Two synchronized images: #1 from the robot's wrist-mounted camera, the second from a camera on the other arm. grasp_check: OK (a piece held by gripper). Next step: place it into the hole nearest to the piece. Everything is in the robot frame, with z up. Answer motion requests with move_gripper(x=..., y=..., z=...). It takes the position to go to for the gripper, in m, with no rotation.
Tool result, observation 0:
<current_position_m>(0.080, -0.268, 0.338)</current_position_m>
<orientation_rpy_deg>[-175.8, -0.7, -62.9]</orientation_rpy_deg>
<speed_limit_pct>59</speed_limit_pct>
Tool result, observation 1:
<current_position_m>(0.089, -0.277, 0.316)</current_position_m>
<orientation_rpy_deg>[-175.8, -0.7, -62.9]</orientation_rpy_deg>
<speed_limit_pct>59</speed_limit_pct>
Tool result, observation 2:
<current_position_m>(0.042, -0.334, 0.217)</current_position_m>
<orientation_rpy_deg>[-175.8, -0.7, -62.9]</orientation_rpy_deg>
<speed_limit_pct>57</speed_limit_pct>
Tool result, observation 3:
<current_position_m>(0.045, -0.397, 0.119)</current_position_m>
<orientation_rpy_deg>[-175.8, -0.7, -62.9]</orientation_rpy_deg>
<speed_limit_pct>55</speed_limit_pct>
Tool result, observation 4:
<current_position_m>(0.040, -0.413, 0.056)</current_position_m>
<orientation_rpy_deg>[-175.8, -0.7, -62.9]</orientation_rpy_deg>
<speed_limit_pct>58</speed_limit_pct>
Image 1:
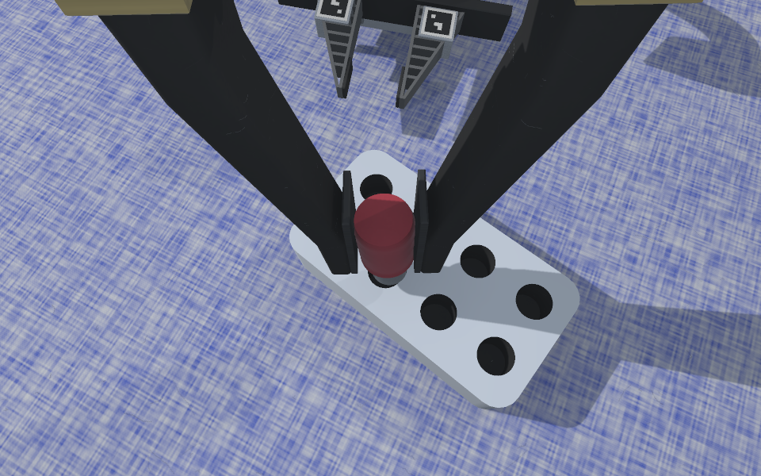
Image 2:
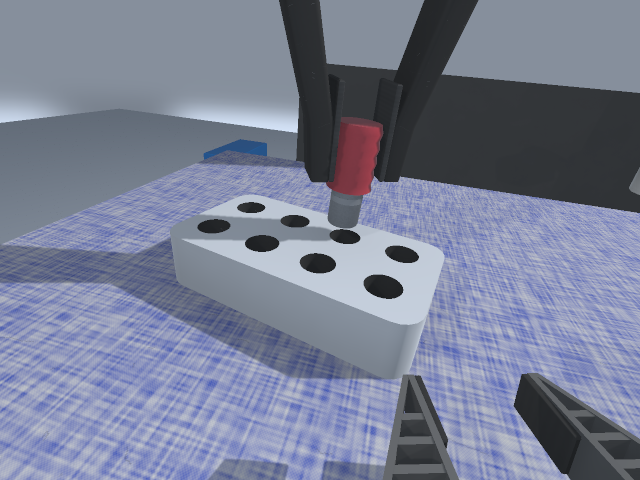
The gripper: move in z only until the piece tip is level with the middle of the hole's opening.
move_gripper(x=0.040, y=-0.413, z=0.049)
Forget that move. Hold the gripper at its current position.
move_gripper(x=0.040, y=-0.413, z=0.056)
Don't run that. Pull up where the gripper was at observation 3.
(0.045, -0.397, 0.119)
